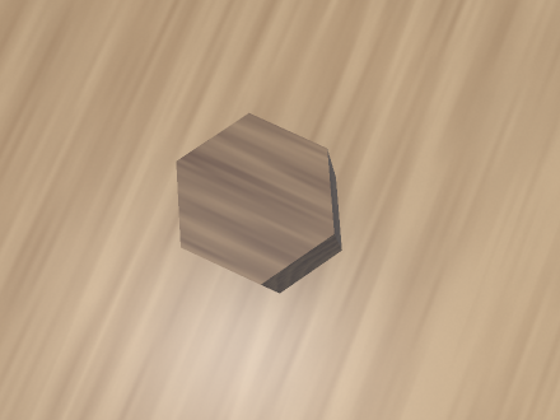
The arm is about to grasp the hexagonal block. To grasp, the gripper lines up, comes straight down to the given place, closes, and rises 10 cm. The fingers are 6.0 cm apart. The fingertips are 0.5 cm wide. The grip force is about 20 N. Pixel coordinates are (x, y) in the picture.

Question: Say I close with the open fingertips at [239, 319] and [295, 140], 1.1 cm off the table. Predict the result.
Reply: It's held firmly, and lifts cleanly.
